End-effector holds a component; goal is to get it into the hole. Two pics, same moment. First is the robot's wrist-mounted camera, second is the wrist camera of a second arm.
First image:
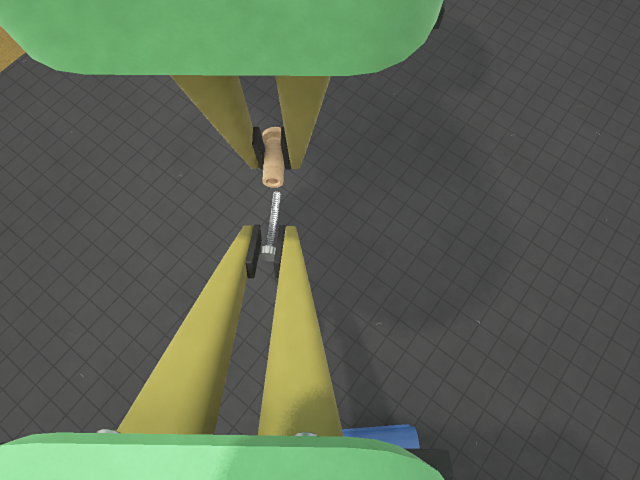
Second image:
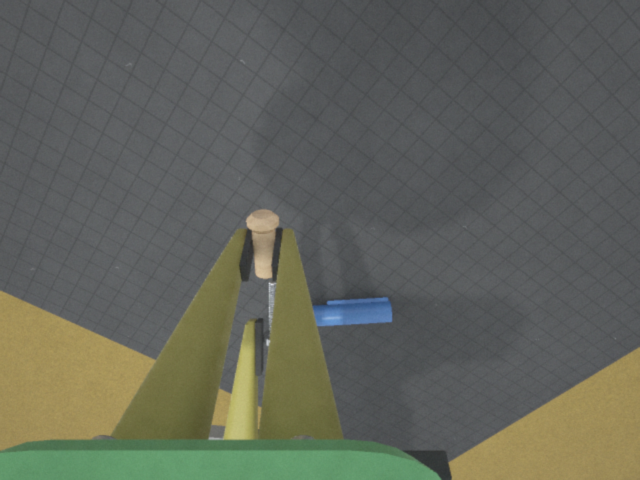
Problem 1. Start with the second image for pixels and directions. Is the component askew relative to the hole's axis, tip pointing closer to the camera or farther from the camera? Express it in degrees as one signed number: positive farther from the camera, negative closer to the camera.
4
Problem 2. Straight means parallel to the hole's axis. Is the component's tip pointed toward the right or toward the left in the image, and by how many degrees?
Toward the right, 4°
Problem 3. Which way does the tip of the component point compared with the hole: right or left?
Right
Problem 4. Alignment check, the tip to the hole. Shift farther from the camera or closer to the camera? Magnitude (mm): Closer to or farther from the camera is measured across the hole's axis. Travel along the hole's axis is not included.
Closer, 0.3 mm
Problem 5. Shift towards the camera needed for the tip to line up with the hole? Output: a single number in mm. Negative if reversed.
0.3
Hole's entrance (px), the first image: (272, 182)
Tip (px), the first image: (277, 193)
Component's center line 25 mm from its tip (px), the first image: (269, 250)
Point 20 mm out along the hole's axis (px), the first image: (269, 228)
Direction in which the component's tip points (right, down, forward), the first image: [0.07, -0.88, 0.48]
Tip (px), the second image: (272, 281)
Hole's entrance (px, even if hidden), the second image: (266, 272)
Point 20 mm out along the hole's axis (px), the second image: (269, 314)
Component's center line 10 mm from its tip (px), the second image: (272, 304)
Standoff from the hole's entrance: 4.7 mm
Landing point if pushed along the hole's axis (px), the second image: (271, 271)
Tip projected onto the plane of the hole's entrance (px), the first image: (277, 183)
